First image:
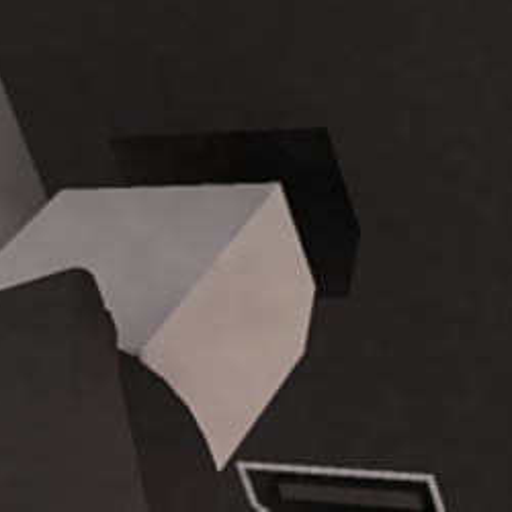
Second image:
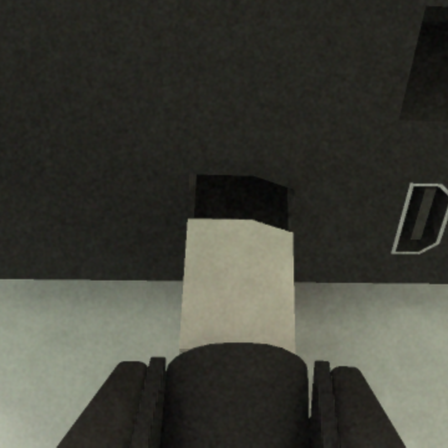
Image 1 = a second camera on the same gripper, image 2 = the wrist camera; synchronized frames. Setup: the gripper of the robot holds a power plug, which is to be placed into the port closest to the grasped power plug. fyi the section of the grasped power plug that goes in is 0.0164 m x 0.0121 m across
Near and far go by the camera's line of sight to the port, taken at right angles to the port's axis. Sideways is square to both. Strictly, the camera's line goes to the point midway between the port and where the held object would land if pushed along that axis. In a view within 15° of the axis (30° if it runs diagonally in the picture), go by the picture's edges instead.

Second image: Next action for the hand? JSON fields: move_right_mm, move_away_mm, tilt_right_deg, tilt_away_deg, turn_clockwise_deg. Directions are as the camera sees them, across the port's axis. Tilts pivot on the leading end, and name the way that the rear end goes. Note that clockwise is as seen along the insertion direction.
{"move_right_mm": 0.1, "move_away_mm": 0.0, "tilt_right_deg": 0, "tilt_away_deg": 0, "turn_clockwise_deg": 0}
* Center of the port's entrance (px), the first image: [242, 216]
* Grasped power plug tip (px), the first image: [198, 267]
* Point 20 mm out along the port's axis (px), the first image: [82, 408]
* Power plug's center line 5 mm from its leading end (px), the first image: [159, 314]
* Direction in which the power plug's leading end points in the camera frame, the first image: [0.45, -0.43, 0.78]
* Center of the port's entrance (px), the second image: [241, 216]
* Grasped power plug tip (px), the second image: [239, 257]
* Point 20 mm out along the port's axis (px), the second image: [237, 362]
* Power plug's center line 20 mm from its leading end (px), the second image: [236, 414]
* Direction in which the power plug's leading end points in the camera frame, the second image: [-0.05, -0.77, 0.64]
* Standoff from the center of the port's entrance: 6.0 mm
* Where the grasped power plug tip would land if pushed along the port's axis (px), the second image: [240, 216]
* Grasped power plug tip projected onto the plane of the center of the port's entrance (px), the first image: [241, 215]
